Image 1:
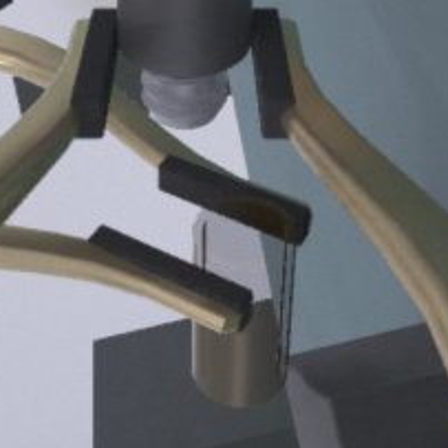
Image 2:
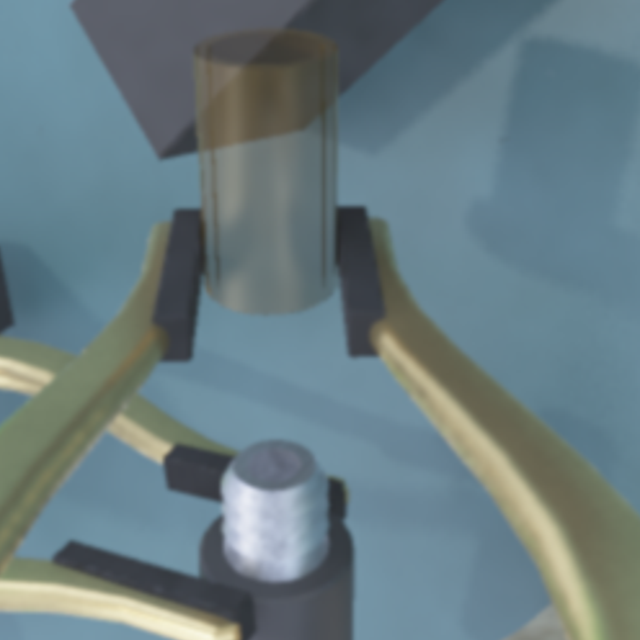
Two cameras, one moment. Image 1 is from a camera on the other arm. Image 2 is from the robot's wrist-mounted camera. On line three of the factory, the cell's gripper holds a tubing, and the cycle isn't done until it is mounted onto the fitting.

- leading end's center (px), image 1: (245,229)
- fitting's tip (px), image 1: (184,109)
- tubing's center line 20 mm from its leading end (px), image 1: (242,304)
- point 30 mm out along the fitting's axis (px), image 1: (184,229)
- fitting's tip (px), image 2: (274,464)
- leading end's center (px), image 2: (271,283)
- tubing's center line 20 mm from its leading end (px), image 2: (268,163)
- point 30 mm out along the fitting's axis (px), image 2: (270,287)
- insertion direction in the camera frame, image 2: [0.00, 0.93, 0.36]
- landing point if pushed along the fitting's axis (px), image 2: (274,412)
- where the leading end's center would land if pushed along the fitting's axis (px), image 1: (249,132)

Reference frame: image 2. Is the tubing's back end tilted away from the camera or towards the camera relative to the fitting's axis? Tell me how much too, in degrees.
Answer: 0°

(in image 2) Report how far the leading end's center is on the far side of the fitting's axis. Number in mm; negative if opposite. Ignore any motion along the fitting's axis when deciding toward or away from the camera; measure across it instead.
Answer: +13.7

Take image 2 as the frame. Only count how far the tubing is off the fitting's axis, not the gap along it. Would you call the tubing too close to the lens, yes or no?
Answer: No
